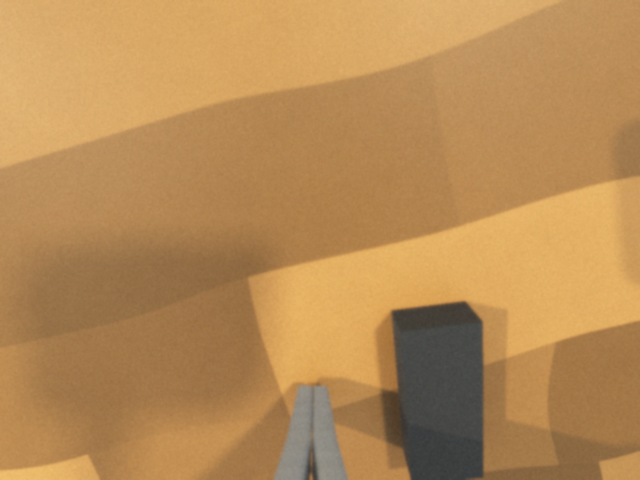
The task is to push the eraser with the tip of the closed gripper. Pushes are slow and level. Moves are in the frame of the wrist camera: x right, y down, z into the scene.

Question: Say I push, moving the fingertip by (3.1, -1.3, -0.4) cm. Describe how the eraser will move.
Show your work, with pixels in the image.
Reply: The push goes from (312, 404) to (425, 364).
In the image, it goes mostly right.
The center of mass is at (438, 395).
The push's line passes above the center of mass.
Pushing right, above the center of mass, turns it clockwise.
Answer: It slides, and turns clockwise by about 20° (seen from above).
